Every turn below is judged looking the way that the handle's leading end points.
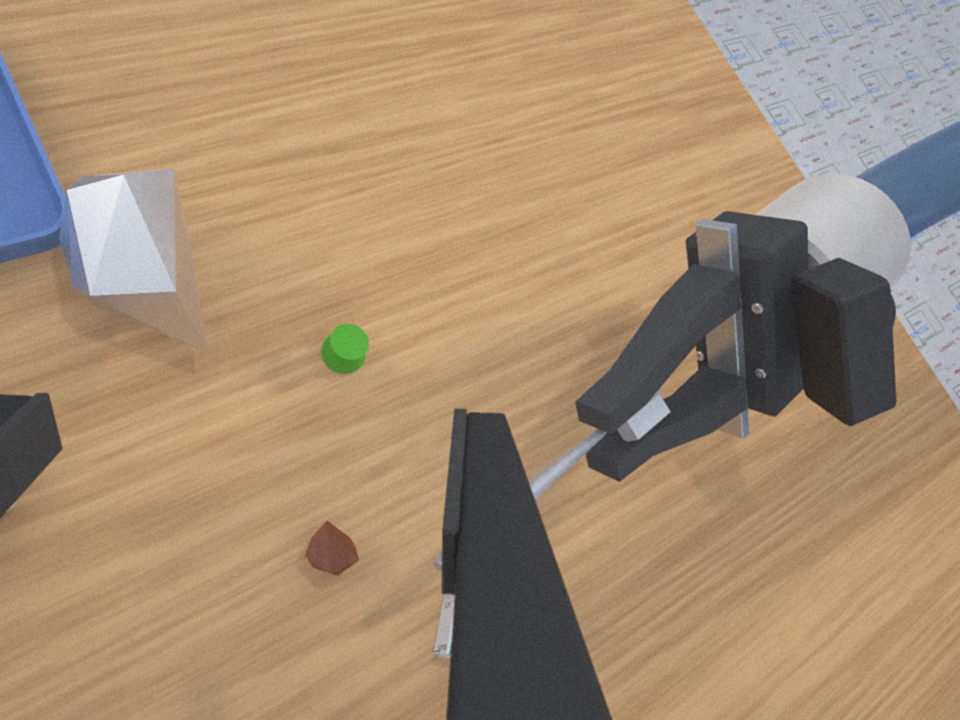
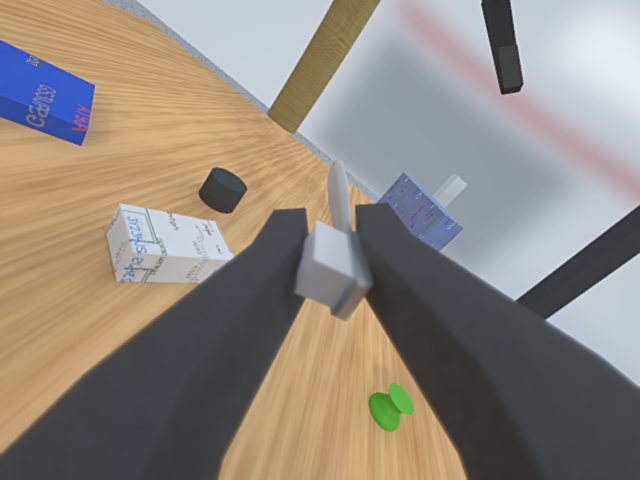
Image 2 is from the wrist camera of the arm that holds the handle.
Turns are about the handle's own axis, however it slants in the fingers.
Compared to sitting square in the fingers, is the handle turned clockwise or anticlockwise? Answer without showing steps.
Clockwise

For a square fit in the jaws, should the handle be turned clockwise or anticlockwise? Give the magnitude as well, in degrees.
32° anticlockwise
